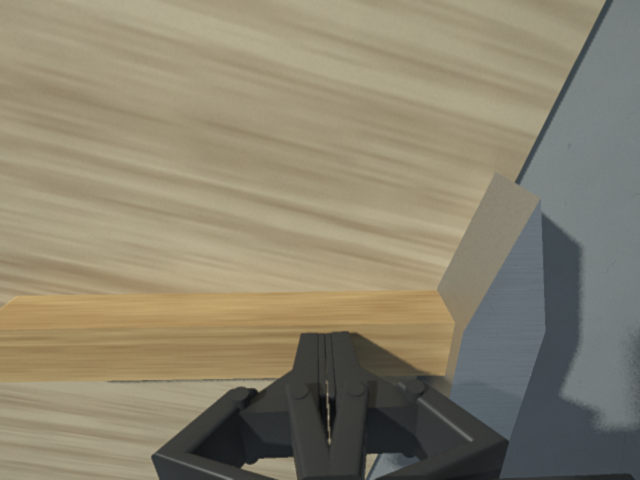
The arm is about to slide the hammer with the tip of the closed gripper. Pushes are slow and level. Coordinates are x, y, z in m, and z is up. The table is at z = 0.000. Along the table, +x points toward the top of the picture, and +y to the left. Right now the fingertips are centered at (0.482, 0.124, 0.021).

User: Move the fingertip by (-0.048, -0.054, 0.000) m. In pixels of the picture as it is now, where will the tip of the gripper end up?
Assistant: (462, 446)

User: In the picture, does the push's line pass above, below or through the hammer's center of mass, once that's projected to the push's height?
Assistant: Below it

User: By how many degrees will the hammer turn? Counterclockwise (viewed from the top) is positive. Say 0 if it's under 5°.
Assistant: 21

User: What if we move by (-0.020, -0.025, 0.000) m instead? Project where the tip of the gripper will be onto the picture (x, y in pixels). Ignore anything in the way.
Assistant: (396, 395)

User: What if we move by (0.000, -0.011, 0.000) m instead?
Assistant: (358, 353)

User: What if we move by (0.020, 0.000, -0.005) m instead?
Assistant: (325, 294)
